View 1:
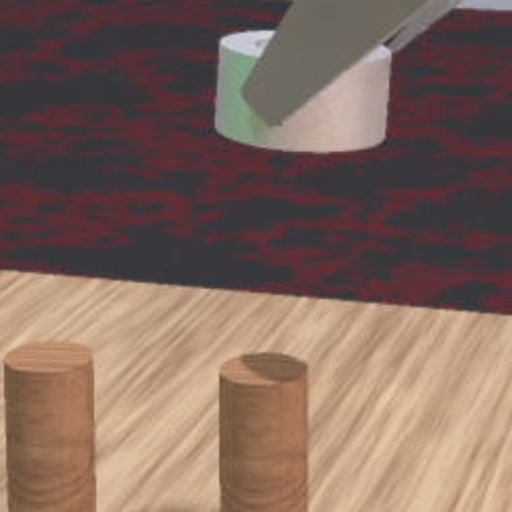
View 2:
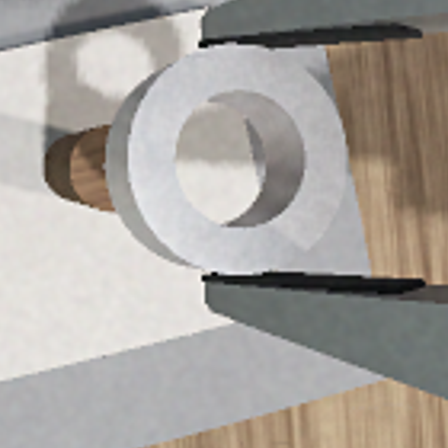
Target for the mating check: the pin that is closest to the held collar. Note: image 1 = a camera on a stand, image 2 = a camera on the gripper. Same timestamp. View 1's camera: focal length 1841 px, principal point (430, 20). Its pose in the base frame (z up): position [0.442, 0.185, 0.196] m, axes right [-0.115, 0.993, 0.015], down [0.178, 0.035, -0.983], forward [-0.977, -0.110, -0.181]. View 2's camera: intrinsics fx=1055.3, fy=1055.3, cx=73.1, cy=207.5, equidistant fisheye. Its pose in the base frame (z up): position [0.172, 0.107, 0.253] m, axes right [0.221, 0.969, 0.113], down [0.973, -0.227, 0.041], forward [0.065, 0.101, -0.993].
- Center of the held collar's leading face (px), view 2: (207, 163)
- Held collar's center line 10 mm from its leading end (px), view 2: (233, 160)
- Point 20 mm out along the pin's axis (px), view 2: (135, 168)
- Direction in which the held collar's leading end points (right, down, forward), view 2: [-0.16, 0.00, 0.99]
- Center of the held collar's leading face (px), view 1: (300, 131)
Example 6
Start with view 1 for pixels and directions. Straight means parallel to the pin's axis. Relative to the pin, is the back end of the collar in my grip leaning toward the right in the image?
Yes
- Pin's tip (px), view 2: (113, 168)
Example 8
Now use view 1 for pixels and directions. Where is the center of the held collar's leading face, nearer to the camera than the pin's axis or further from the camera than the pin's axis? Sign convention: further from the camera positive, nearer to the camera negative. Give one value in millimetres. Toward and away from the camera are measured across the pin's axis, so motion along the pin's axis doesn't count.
-1.6
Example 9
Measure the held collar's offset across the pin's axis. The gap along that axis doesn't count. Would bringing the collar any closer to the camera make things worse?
Yes
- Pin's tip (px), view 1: (263, 368)
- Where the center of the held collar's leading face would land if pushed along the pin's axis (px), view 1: (299, 371)
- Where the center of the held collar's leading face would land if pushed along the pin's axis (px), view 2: (149, 163)
